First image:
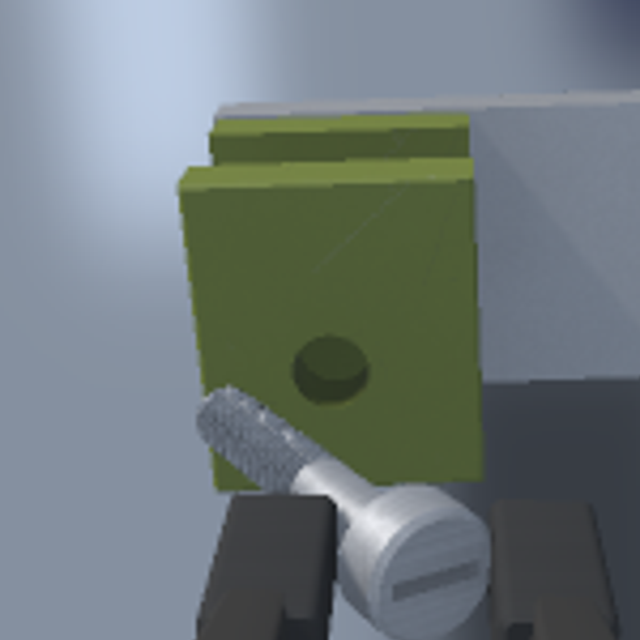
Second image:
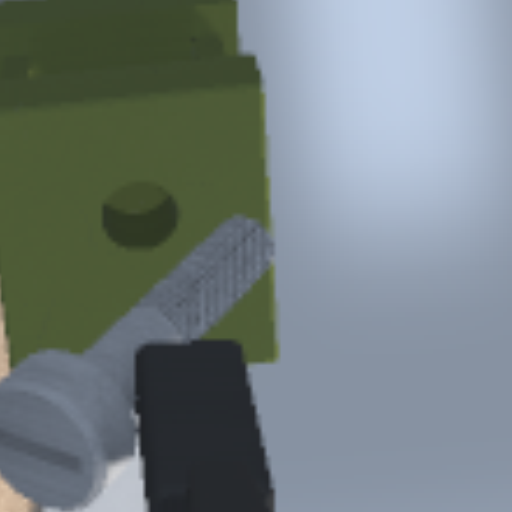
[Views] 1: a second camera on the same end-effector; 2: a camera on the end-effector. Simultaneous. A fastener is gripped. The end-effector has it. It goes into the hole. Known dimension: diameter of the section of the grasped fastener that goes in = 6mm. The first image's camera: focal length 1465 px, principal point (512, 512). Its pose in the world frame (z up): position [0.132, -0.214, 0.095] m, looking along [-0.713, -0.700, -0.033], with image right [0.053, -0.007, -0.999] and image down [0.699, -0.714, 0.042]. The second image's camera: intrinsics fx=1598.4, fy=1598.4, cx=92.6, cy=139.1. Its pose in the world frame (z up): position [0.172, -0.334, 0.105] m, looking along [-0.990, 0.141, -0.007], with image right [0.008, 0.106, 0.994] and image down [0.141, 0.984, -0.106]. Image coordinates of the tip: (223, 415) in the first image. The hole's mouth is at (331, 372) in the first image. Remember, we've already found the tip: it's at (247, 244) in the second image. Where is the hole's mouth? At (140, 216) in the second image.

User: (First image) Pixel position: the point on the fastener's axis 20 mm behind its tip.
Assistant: (332, 499)

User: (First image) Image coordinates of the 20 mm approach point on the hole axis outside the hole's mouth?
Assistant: (316, 456)

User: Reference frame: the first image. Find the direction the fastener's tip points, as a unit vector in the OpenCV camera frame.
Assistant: [-0.59, -0.39, 0.71]

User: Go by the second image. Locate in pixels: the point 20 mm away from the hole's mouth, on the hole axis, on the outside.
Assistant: (155, 328)

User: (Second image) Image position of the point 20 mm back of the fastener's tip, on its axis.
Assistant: (140, 348)

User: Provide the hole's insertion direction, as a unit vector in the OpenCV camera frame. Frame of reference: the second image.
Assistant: [-0.04, -0.44, 0.90]

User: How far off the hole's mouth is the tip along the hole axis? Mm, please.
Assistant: 9 mm

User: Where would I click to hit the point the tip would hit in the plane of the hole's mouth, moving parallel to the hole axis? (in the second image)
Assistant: (236, 200)

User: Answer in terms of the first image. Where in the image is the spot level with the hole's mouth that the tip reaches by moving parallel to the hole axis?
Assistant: (235, 382)

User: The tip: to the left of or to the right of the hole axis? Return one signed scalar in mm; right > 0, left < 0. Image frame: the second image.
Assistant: 9

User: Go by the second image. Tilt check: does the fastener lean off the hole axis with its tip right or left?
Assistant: Right

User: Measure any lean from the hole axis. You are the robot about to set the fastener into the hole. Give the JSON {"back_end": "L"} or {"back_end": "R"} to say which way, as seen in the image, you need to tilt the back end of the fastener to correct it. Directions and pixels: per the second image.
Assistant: {"back_end": "R"}

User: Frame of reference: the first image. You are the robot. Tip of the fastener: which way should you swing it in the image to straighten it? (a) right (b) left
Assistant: a

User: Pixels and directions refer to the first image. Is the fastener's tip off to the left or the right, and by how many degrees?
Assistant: The left, 32°
